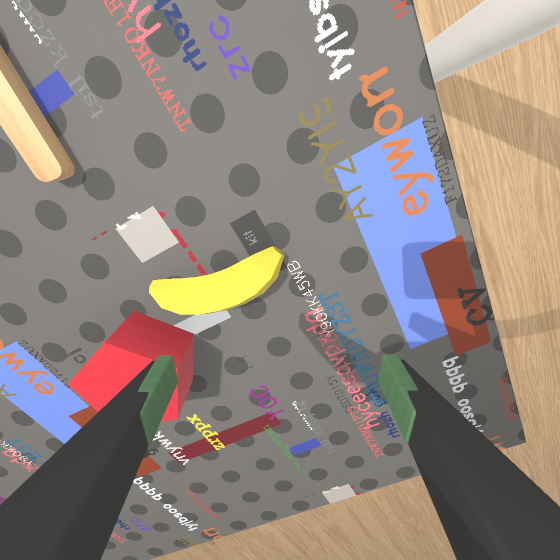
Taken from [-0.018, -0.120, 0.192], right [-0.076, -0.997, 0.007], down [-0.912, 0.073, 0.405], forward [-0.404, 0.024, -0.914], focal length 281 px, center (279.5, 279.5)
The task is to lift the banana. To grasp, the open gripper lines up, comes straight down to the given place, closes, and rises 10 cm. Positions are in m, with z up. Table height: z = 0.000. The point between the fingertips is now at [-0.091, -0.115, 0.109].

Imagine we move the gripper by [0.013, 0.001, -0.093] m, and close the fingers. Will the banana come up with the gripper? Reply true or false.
false

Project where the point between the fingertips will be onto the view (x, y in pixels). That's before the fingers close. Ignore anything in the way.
[274, 255]

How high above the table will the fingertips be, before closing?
0.016 m

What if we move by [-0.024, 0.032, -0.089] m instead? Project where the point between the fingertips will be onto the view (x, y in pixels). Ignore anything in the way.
[236, 310]

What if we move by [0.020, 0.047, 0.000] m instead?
[141, 333]
